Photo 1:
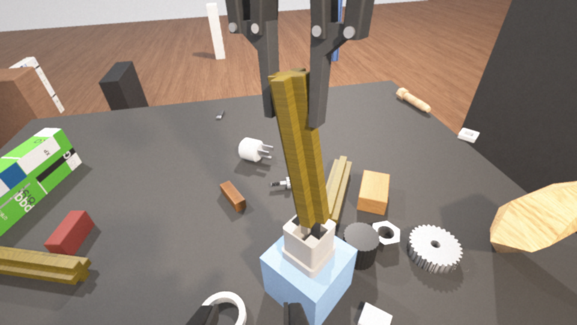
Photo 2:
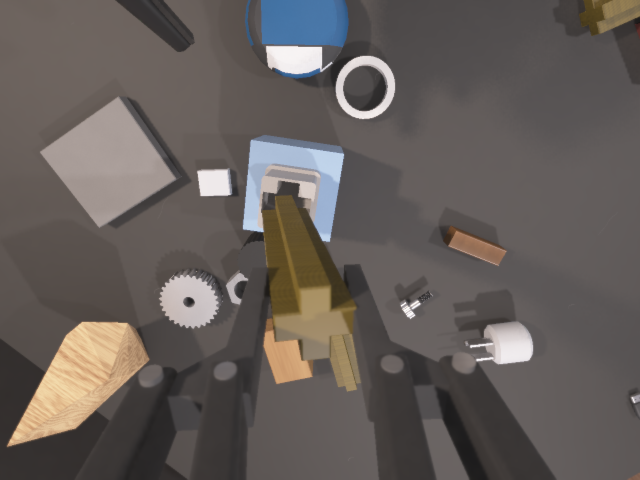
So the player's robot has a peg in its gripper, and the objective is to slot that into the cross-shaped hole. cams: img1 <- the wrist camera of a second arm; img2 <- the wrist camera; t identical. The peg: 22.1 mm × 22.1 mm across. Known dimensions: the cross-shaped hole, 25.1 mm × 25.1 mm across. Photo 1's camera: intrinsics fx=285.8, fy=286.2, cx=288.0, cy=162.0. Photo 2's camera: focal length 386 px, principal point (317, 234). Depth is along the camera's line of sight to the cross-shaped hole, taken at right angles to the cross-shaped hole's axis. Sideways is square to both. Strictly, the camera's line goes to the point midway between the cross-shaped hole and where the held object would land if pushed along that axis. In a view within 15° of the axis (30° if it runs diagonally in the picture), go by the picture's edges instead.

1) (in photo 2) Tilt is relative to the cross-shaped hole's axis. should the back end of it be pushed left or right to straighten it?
left
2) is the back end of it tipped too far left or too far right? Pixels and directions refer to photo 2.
right
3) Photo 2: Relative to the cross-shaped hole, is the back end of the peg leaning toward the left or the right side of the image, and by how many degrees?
Toward the right side, 11 degrees
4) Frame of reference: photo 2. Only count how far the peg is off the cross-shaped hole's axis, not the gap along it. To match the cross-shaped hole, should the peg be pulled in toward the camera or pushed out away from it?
Pulled in
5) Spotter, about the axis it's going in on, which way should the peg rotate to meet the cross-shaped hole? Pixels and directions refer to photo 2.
Clockwise
